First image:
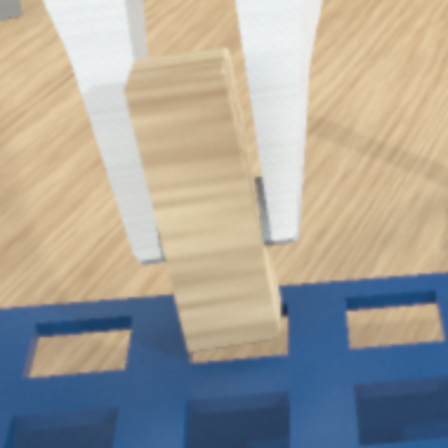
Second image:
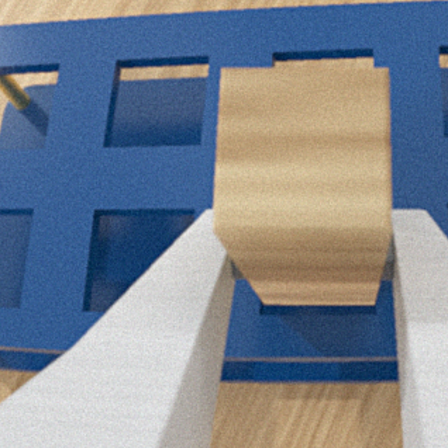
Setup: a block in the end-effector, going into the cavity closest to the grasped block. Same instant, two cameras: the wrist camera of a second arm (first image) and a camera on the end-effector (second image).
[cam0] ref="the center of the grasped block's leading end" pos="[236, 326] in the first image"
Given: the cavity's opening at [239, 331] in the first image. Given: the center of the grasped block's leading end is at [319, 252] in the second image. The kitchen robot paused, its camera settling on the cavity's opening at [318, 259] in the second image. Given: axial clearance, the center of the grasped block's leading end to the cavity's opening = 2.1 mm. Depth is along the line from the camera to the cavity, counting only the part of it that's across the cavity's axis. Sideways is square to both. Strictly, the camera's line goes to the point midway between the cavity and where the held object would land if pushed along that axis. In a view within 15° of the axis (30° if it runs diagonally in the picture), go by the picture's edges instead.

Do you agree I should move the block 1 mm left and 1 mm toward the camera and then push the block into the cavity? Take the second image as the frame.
No. Tilt the block's top 2° left and 8° away from the camera, pivoting on its lower end. Then make that move, and push it straight in.
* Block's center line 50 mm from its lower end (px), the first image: [191, 128]
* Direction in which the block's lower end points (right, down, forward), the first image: [0.08, 0.88, 0.46]
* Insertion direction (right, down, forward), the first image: [-0.02, 0.84, 0.55]
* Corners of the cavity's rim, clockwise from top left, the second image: [263, 207], [375, 204], [376, 314], [259, 315]
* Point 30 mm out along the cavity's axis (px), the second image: [296, 205]
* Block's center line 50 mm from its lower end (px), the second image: [308, 180]
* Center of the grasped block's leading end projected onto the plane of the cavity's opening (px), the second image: [321, 255]
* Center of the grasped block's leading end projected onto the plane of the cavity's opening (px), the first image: [237, 333]
